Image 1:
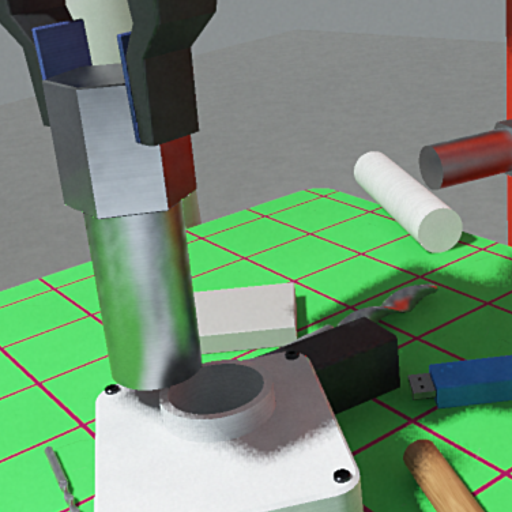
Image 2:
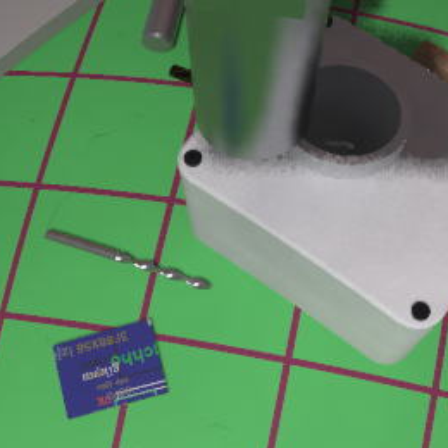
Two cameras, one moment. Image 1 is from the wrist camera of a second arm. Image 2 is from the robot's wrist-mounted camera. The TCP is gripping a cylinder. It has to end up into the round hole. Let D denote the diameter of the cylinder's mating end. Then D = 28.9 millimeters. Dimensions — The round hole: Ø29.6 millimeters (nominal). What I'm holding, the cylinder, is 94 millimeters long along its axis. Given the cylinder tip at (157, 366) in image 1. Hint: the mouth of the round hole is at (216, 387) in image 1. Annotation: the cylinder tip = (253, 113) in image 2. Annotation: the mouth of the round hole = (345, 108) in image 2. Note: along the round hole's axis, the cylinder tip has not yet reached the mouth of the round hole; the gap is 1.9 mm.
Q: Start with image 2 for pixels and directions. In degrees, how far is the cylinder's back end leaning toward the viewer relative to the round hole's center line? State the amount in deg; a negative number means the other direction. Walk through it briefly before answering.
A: If it were straight, the cylinder would be seen about 33° from end-on
It's seen about 34° from end-on
Its back end leans 34 - 33 = 1° away from the viewer, so its bottom points toward the viewer
Answer: -1
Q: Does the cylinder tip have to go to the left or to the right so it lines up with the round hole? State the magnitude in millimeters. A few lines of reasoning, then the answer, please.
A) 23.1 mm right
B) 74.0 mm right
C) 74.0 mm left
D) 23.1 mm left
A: Bottom at (253, 113), round hole at (345, 108)
Gap along the axis ≈ 1.9 mm
Pushed straight in, it lands at (253, 117)
Its miss has a component of 90.5 px to the left
Scale that way ≈ 3.92 px/mm
Offset = 90.5 / 3.92 = 23.1 mm
Answer: A
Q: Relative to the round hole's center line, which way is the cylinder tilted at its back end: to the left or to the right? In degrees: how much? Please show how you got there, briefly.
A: Bottom at (253, 113)
30 mm back along its center line: (255, 40)
If it were straight, that would be at (253, 43)
The difference has a component of 2.0 px to the right
At about 4.64 px/mm, that's 2.0 / 4.64 = 0.4 mm
Its back end leans asin(0.4 / 30) = 1° that way, so its bottom points to the left
Answer: right, 1°
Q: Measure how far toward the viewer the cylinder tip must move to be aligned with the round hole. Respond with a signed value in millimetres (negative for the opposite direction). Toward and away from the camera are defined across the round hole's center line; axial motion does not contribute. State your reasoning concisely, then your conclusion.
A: Image 2: bottom at (253, 113), round hole at (345, 108)
Image 1: bottom at (157, 366), round hole at (216, 387)
Let g be the gap along the axis, d the offset away from image 2's camera, and s the offset to the right in image 2
s ≈ -23.1 mm
In image 2 it looks -6.1 mm out along the axis: 0.56 g + 0.83 d + 0.09 s = -6.1
In image 1 it looks 9.9 mm out along the axis: 0.86 g + 0.26 d - 0.43 s = 9.9
Solving: g = 1.8 mm, d = -6.1 mm
Answer: -6.1
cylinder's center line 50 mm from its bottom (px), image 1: (135, 220)
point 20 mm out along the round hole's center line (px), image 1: (206, 330)
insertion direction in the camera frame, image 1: [0.08, 0.91, 0.41]
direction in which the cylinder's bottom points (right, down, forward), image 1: [0.05, 0.91, 0.40]
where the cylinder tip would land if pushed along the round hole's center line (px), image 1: (158, 371)
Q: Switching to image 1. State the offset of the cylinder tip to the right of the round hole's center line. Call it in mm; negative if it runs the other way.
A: -16.8
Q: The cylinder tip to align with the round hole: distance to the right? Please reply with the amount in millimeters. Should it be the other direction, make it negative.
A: +16.8
